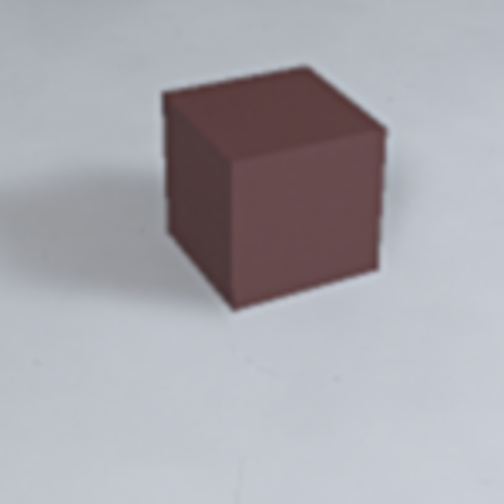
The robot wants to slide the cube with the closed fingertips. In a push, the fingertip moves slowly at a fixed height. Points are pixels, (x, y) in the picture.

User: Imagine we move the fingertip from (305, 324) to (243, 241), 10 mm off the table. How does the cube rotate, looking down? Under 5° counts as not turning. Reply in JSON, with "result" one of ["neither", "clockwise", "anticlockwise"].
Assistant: {"result": "clockwise"}
